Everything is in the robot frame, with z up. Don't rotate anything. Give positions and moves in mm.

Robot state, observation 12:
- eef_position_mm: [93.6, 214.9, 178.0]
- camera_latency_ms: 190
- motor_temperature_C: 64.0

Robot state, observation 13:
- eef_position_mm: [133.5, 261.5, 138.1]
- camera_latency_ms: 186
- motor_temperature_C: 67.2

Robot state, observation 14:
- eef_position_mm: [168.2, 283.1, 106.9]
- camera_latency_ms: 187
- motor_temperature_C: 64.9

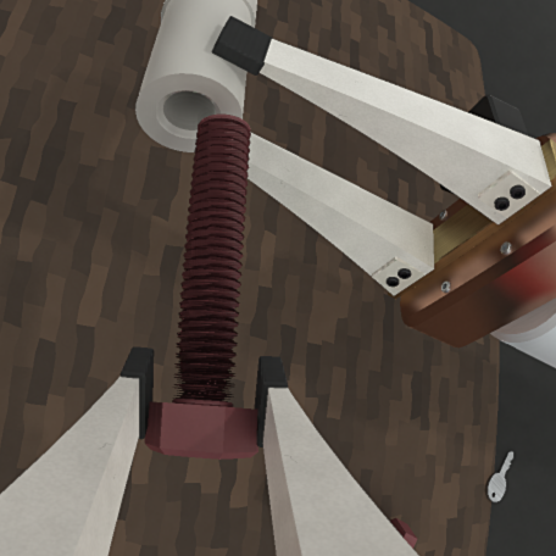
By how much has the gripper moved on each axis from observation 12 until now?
[74.6, 68.2, -71.1]

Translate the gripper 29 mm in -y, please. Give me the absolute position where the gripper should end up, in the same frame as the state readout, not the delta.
[168.2, 254.1, 106.9]
